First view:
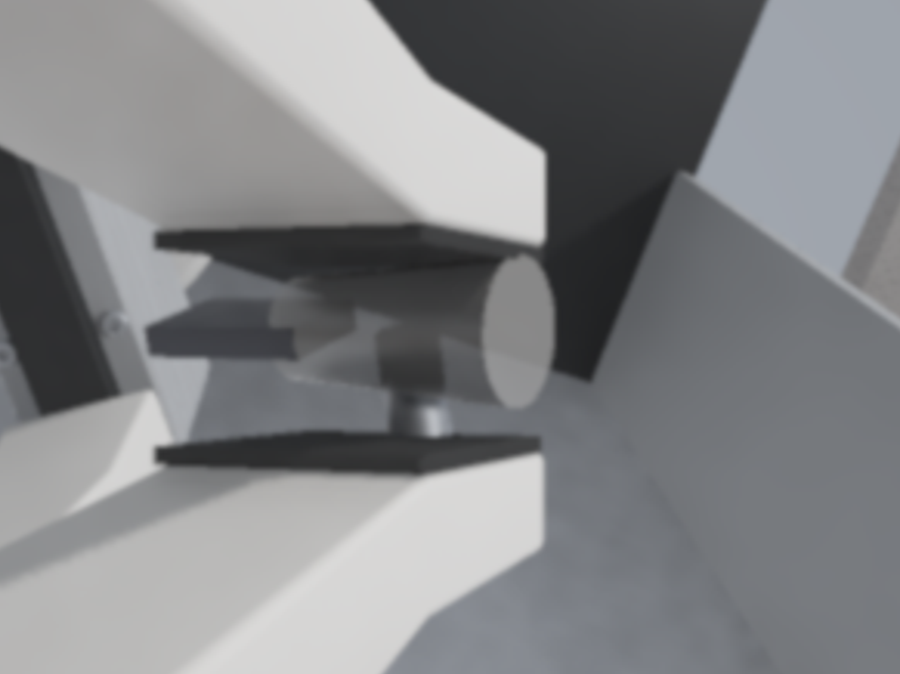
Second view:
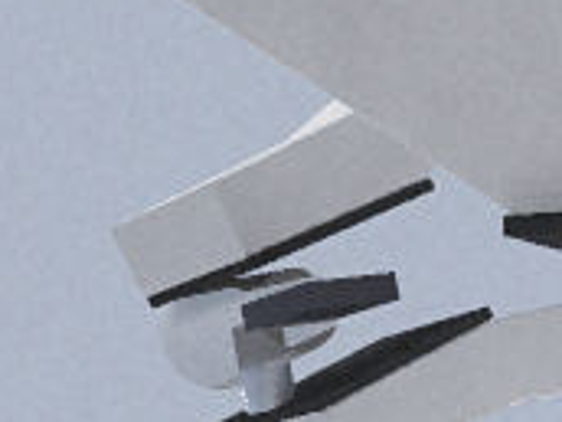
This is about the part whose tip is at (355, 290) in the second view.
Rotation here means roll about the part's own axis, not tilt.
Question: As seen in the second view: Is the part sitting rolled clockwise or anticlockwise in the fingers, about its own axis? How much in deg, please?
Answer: clockwise, 16°
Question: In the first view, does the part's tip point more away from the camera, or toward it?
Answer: away
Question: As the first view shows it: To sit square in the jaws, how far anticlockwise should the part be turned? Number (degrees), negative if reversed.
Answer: -16
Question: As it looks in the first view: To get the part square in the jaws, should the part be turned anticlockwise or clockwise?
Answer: clockwise
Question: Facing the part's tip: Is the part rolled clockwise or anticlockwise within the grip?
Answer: clockwise
